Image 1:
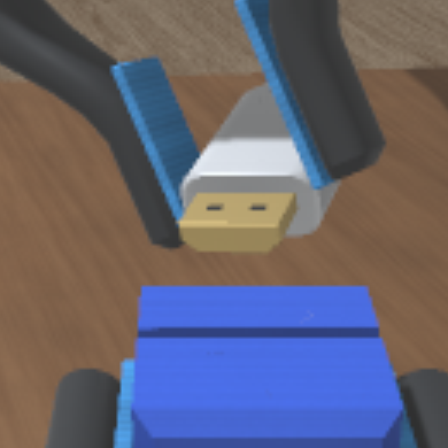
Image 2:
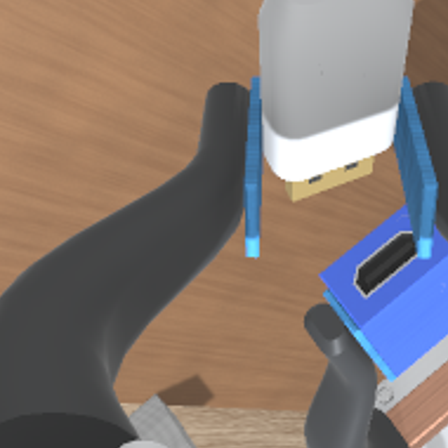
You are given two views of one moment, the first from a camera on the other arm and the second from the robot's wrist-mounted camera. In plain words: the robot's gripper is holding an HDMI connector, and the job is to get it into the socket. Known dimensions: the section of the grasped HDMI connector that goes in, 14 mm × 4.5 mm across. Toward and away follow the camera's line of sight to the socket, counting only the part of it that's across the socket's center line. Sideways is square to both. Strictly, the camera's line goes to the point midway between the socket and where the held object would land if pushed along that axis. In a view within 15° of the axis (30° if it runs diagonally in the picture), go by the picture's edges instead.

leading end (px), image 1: (229, 238)
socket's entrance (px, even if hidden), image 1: (251, 343)
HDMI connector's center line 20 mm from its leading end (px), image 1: (270, 168)
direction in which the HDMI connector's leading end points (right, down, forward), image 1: [-0.35, 0.55, -0.76]
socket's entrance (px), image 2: (388, 260)
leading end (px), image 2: (326, 177)
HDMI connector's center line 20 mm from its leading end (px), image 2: (331, 96)
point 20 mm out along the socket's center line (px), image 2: (357, 209)
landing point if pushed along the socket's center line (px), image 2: (378, 261)
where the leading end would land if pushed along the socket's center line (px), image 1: (238, 352)
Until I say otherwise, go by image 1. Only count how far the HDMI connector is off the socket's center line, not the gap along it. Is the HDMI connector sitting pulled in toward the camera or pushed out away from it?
Pushed out away from the camera, 0.9 mm.
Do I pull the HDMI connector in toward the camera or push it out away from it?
Pull it in toward the camera, 0.9 mm.
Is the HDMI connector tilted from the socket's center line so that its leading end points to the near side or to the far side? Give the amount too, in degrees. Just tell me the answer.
far side, 7 degrees
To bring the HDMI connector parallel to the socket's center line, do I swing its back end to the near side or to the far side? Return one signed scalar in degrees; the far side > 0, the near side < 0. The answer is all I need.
+7
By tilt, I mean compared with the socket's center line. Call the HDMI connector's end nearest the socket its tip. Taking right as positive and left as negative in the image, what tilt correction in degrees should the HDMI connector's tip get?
20°
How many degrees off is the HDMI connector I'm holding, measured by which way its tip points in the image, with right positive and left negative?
-20°
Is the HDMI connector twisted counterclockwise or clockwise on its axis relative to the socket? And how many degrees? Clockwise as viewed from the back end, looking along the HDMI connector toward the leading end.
clockwise, 9 degrees
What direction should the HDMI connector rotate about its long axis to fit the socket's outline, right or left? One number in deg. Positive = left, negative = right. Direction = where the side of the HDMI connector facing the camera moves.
-9
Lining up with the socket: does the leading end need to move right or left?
right
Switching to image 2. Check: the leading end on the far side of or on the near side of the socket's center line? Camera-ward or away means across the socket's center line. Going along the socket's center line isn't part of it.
far side
